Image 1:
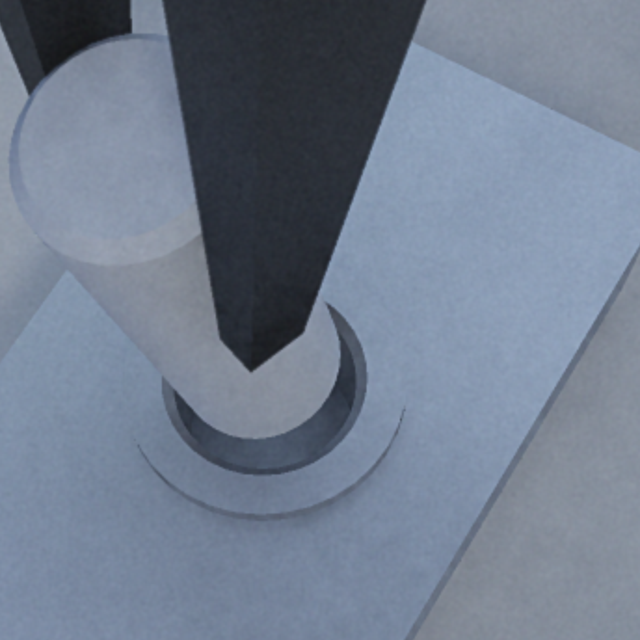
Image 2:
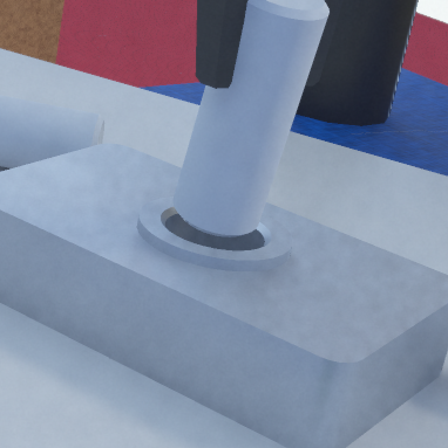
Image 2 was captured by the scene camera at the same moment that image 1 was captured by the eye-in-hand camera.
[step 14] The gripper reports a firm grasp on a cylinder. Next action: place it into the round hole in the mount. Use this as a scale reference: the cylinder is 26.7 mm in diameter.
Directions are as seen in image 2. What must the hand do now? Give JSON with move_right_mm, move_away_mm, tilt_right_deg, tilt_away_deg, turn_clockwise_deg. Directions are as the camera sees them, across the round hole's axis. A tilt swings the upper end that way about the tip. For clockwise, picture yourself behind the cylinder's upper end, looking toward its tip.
{"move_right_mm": 1.1, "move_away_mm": 0.4, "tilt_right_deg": -5, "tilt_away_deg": 8, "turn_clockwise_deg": 0}
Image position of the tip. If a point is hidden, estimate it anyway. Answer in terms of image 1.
(260, 362)
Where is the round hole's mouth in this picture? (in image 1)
(264, 377)
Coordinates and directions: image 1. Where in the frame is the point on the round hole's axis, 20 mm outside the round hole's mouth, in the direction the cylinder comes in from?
(256, 324)
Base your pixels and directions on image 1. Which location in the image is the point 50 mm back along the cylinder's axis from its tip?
(178, 230)
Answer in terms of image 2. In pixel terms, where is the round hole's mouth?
(216, 226)
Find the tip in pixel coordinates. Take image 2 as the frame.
(214, 215)
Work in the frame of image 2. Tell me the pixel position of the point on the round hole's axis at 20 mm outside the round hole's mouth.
(228, 164)
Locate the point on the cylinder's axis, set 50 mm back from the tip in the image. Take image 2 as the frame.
(261, 66)
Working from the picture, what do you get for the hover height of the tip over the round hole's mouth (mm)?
3.4 mm
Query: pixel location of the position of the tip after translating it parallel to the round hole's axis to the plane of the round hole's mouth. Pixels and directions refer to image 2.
(212, 226)
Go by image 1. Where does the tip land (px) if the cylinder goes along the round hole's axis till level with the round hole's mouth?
(262, 371)
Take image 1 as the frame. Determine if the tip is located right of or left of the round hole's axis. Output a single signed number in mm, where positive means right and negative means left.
-0.2
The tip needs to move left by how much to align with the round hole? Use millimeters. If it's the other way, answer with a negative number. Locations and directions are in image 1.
-0.2
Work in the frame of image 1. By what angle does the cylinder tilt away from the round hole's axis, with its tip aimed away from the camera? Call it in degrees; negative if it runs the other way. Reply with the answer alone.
4
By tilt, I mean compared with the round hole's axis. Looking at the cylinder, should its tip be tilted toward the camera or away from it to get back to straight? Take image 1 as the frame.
toward
